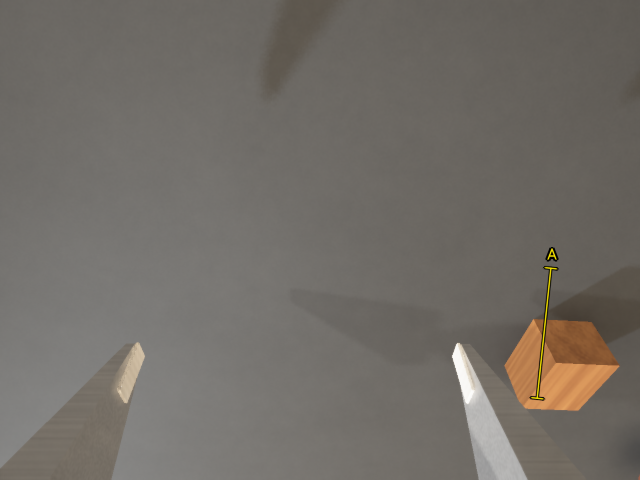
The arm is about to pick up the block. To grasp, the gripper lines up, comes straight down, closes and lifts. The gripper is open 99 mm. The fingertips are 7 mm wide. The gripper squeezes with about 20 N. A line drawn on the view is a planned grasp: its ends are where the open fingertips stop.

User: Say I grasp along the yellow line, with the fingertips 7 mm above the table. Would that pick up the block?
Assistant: Yes
